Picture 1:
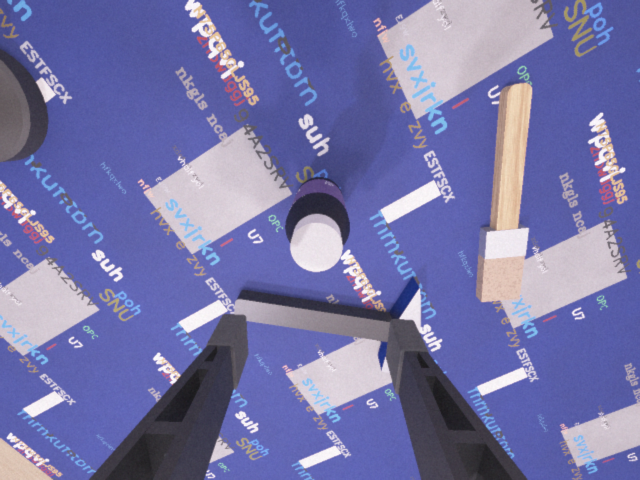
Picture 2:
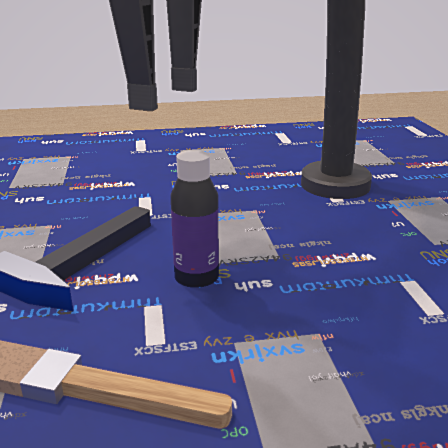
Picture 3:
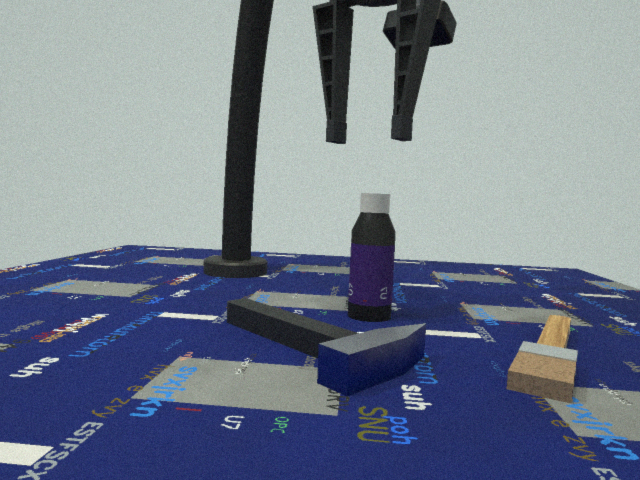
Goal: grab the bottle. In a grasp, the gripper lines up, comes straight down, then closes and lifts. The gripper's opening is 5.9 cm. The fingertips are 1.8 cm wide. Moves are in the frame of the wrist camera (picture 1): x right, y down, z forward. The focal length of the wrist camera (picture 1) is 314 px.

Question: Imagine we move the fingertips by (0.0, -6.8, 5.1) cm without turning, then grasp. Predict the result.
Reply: A finger catches its edge, and pushes it aside.
